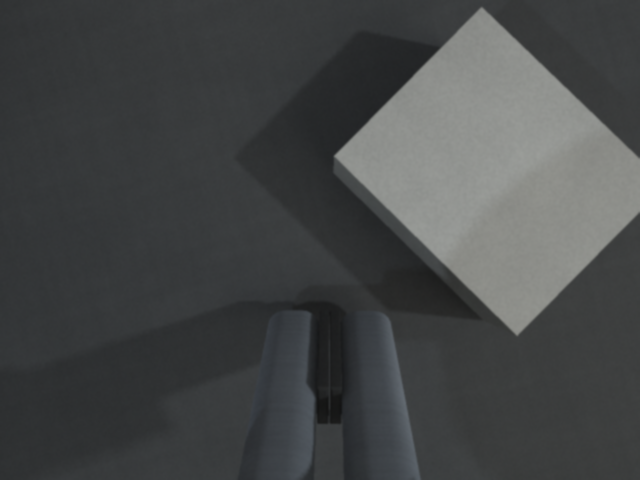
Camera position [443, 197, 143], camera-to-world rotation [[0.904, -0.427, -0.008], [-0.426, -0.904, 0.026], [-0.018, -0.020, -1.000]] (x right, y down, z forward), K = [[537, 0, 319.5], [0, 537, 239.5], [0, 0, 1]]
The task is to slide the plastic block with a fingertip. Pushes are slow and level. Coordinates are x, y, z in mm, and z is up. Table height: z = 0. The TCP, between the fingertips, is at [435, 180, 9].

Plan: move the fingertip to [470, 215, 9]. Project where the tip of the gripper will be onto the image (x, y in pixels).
[395, 138]

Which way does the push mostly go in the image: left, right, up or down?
up

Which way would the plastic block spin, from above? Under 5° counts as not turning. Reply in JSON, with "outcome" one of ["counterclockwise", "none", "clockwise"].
{"outcome": "clockwise"}
